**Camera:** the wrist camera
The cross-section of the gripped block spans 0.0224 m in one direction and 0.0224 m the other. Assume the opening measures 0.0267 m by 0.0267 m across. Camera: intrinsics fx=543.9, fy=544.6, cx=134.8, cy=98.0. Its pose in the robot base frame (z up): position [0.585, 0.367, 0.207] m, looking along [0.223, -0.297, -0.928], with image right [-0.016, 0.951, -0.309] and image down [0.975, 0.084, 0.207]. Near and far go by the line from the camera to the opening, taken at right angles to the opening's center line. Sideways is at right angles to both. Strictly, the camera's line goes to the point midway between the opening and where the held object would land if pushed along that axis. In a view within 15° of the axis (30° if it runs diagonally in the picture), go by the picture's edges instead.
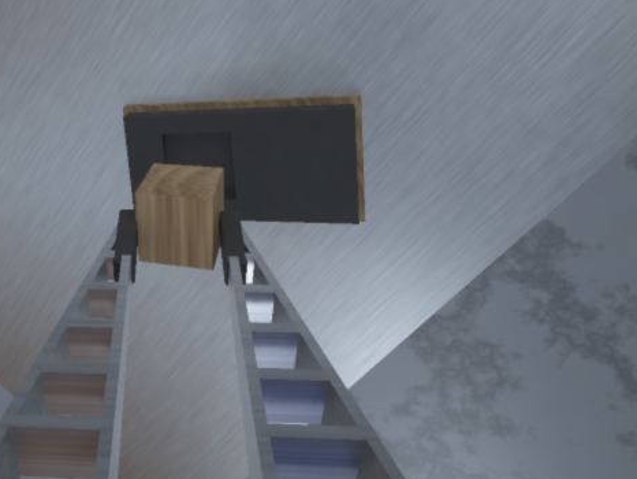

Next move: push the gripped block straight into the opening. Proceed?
No. Tilt the gripped block's tail end 3° to the left and 4° nearer to the camera, pivoting on its leading end. Twist it 5° anticlockwise, as seen from its tail end. Shift the gripped block 3 mm to the left and 3 mm further from the camera. Then slide it straight in.
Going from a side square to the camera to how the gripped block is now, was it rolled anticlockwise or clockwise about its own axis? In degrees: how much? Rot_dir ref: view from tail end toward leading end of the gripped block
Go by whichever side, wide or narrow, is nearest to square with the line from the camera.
Anticlockwise, 23°
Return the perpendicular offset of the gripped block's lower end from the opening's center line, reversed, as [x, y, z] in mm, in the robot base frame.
[1.5, -3.7, 0.0]
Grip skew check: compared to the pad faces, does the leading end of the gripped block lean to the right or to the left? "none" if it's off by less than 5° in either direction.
Right
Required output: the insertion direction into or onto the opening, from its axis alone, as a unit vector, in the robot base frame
[0.00, 0.00, -1.00]
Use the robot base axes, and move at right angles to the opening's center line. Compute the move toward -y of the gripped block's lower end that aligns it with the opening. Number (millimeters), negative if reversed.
4
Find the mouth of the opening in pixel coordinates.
(198, 166)
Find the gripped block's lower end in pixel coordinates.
(189, 197)
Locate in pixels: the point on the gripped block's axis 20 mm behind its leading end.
(175, 228)
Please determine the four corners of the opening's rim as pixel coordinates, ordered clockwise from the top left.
(161, 133), (230, 132), (236, 200), (168, 198)
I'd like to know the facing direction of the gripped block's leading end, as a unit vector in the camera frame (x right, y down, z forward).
[0.29, -0.29, 0.91]
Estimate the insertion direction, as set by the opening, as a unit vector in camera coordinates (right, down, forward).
[0.31, -0.21, 0.93]
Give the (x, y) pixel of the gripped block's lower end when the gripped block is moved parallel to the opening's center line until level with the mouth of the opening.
(208, 164)
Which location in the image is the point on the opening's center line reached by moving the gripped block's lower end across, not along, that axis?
(177, 199)
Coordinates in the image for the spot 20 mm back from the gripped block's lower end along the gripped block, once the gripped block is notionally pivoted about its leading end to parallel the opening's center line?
(174, 222)
